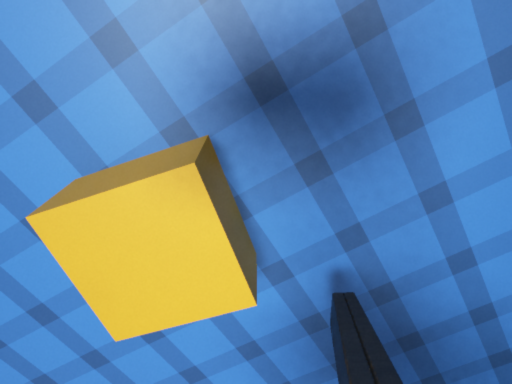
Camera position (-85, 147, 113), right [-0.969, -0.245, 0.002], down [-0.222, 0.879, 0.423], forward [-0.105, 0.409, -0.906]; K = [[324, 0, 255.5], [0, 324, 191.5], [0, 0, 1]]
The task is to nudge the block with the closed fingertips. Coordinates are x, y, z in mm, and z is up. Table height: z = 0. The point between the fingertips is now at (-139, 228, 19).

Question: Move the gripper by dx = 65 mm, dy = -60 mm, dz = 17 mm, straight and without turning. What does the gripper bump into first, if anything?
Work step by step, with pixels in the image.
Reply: Path of the gripper's tip: (340, 305) to (188, 121)
Height above the table: 19 mm to 37 mm
Nothing is in the way.
Answer: Nothing

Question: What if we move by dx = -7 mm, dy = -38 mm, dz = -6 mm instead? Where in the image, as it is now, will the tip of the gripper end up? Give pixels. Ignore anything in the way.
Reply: (392, 217)
